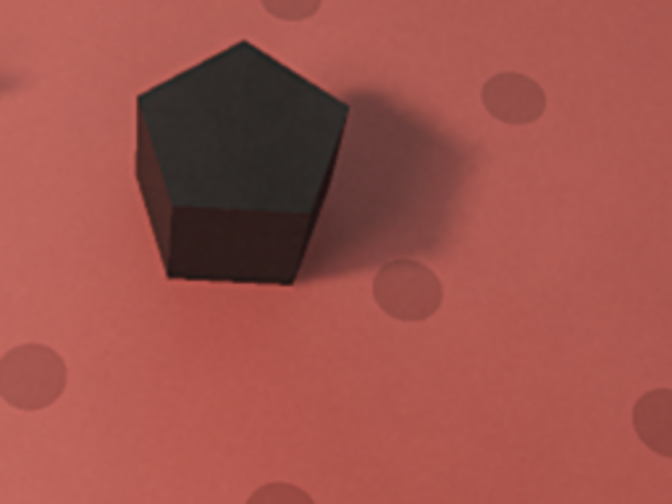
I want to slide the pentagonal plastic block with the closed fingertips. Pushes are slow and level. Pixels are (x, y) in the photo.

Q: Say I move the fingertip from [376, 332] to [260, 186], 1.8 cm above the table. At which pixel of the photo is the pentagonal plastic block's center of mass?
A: [236, 170]

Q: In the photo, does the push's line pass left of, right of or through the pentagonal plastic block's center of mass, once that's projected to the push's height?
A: Through it

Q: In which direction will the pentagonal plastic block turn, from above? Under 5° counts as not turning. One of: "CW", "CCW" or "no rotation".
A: no rotation
